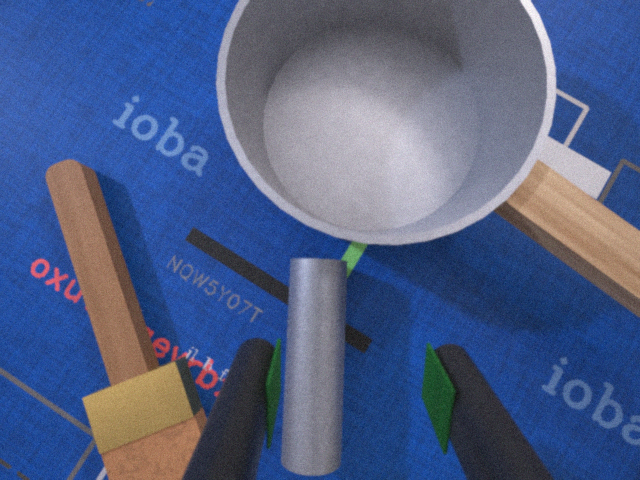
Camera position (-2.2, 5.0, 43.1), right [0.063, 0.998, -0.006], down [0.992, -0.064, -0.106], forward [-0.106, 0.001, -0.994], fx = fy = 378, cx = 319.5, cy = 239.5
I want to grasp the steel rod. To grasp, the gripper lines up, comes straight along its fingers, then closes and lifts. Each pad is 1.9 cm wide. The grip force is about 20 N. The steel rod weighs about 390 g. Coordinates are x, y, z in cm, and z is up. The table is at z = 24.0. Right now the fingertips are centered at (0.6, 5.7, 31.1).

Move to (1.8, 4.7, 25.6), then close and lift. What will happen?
It's held firmly, and lifts cleanly.
